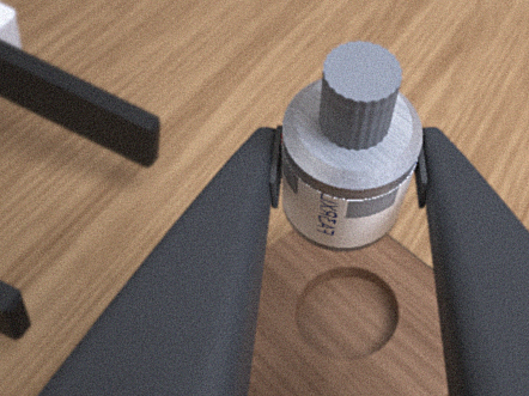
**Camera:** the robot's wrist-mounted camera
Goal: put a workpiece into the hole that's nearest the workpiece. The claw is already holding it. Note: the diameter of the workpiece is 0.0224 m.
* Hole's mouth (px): (347, 310)
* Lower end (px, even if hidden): (340, 202)
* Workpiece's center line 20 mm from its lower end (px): (350, 143)
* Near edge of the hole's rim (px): (349, 360)
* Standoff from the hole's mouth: 42.8 mm
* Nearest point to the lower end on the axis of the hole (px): (342, 196)
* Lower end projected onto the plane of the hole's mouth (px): (345, 315)
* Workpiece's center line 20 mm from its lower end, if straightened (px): (337, 126)
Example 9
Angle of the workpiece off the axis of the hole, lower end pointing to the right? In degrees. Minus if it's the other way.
-6
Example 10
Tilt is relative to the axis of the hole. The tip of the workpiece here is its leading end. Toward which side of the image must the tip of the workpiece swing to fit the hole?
Right
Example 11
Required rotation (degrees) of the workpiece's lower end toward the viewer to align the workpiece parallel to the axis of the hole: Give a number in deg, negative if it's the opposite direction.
+11
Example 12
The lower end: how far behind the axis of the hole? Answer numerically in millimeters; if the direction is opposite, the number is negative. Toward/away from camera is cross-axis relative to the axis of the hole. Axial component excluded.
-1.3
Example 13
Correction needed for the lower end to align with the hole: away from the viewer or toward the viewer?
Away
